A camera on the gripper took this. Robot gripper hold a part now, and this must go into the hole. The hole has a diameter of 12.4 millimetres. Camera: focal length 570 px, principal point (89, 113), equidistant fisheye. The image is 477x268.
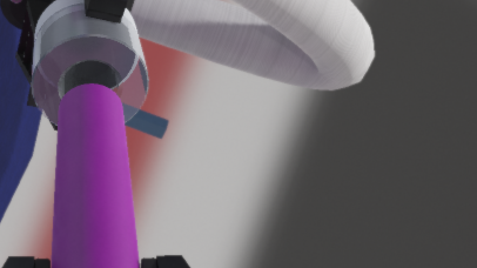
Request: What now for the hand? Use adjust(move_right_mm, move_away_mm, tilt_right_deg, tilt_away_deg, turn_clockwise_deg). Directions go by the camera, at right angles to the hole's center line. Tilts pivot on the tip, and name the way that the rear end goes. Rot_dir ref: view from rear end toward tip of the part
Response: adjust(0.4, 5.0, 2, 1, 0)

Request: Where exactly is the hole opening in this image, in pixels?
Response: (90, 87)

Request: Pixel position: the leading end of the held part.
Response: (90, 111)

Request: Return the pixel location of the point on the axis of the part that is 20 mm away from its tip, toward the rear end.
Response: (92, 181)

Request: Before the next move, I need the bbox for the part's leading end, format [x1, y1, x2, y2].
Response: [58, 83, 122, 136]

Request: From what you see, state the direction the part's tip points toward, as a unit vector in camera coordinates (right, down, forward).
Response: [-0.01, -0.57, 0.82]

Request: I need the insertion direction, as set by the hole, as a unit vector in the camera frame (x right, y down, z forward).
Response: [-0.05, -0.58, 0.82]

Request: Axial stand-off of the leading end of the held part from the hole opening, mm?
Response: 15.9 mm

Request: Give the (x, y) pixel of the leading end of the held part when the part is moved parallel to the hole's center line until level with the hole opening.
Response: (86, 67)

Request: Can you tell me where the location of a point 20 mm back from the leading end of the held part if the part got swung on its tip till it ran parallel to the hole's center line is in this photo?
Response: (97, 183)
